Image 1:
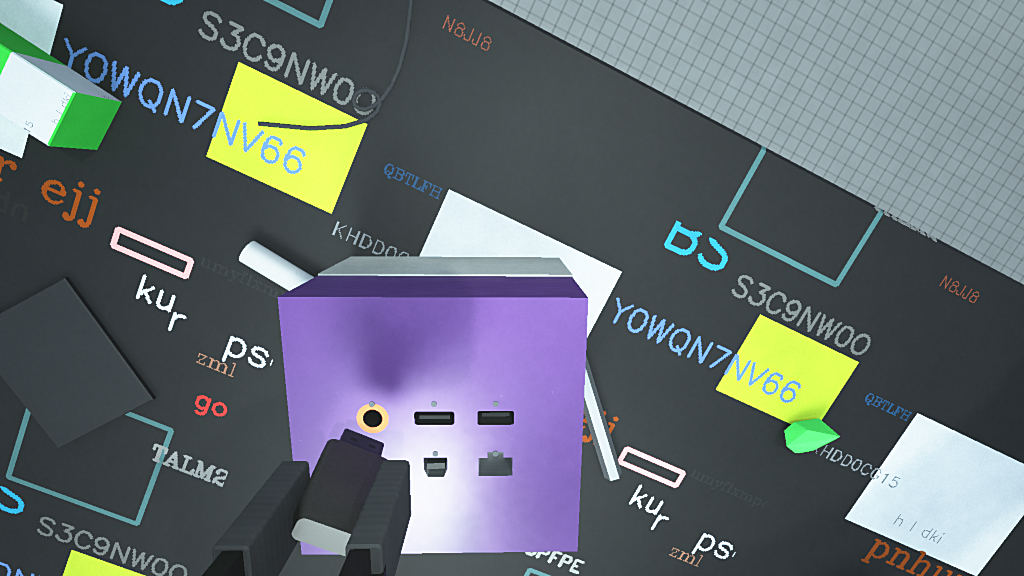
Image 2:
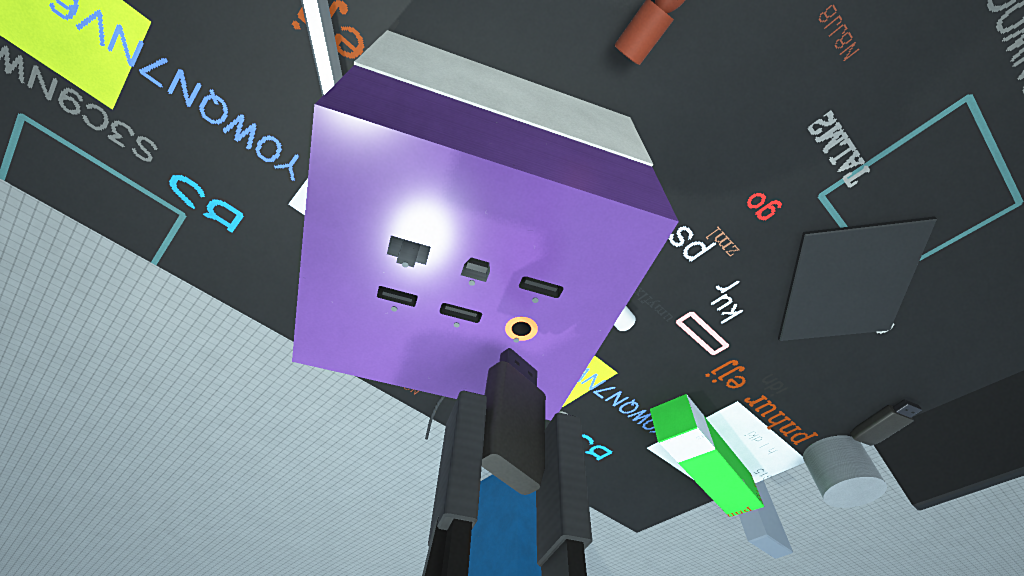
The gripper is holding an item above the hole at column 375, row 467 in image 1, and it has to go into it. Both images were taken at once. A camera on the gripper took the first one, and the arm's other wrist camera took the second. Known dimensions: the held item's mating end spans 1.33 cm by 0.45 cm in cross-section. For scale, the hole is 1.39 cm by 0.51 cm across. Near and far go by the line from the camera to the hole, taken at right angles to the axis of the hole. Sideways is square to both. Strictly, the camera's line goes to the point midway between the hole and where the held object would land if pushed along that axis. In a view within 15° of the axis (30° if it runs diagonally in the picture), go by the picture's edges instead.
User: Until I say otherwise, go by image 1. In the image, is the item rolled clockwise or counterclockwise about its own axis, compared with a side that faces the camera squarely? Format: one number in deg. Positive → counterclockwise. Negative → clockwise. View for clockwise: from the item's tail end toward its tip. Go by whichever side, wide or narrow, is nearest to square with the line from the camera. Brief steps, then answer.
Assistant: Across its tip, its midline runs from [342, 433] to [382, 448]
Square to the camera, that would run from [341, 435] to [383, 446]
So it's rolled about 8° clockwise
So: -8
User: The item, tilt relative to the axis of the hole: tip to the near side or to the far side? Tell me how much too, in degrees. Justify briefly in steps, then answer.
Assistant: Tip at [362, 440]
30 mm back along its center line: [340, 507]
If it were straight, that would be at [331, 501]
The difference has a component of 2.5 px to the far side
At about 3.46 px/mm, that's 2.5 / 3.46 = 0.7 mm
Its tail end leans asin(0.7 / 30) = 1° that way, so its tip points to the near side
So: Near side, 1 degree
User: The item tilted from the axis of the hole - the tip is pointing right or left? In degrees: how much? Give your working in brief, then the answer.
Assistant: Tip at [362, 440]
30 mm back along its center line: [340, 507]
If it were straight, that would be at [331, 501]
The difference has a component of 10.8 px right
At about 3.95 px/mm, that's 10.8 / 3.95 = 2.7 mm
Its tail end leans asin(2.7 / 30) = 5° that way, so its tip points left
So: Left, 5 degrees
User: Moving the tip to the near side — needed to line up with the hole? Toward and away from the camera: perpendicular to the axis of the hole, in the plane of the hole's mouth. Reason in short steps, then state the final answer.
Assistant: Image 1: tip at [362, 440], hole at [375, 467]
Image 2: tip at [519, 362], hole at [541, 287]
Let g be the gap along the axis, d the offset away from image 1's camera, and s the offset to the right in image 1
s ≈ -7.6 mm
In image 1 it looks -5.9 mm out along the axis: 0.56 g + 0.83 d + 0.03 s = -5.9
In image 2 it looks 23.3 mm out along the axis: 0.62 g - 0.53 d - 0.59 s = 23.3
Solving: g = 15.5 mm, d = -17.3 mm
So: No
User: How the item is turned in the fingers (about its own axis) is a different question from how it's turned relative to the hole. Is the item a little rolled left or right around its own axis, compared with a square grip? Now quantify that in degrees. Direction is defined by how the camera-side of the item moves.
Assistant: Right, 28 degrees
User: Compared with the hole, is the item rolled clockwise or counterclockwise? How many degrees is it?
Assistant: Clockwise, 28 degrees
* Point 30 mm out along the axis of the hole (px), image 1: [350, 525]
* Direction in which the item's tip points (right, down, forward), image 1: [-0.10, -0.27, 0.96]
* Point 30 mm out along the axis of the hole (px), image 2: [544, 356]
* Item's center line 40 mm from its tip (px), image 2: [510, 472]
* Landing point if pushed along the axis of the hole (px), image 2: [519, 328]
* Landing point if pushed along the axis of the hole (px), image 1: [374, 417]
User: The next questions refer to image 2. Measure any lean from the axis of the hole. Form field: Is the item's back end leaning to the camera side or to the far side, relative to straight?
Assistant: The back end leans 5° to the camera side.
